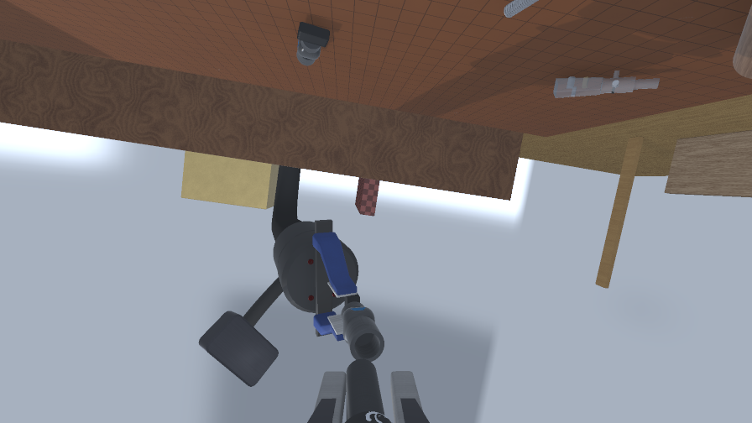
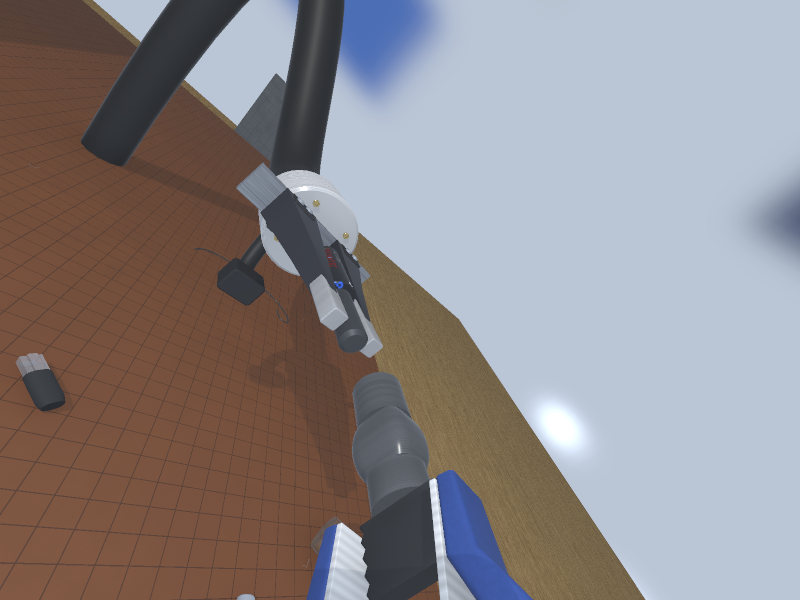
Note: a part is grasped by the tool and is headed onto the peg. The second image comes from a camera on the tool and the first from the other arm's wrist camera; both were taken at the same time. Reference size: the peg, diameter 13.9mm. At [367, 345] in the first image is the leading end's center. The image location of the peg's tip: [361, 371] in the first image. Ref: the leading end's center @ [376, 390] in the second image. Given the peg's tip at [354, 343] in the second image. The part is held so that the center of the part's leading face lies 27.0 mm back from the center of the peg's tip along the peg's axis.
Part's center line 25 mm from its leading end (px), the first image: [359, 327]
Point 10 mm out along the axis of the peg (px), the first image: [360, 361]
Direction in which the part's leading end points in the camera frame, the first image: [0.22, 0.06, -0.97]
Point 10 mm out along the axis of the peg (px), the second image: [359, 357]
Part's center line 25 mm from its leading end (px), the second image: [388, 442]
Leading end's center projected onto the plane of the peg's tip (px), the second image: [361, 348]
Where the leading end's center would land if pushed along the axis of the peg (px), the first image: [371, 371]
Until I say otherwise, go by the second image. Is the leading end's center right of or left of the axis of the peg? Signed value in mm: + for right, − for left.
+2.1
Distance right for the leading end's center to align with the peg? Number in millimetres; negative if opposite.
-2.1
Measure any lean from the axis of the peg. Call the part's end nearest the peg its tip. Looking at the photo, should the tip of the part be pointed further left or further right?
It should be pointed further left.
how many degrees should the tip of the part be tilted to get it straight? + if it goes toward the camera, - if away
+6°
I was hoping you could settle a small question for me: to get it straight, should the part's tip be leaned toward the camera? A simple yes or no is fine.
Yes
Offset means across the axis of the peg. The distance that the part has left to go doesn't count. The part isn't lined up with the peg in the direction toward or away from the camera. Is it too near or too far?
Too far
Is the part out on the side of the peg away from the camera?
Yes
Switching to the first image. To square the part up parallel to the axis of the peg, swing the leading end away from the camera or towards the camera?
Towards
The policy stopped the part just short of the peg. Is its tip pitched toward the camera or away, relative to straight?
Its tip is pitched away from the camera.
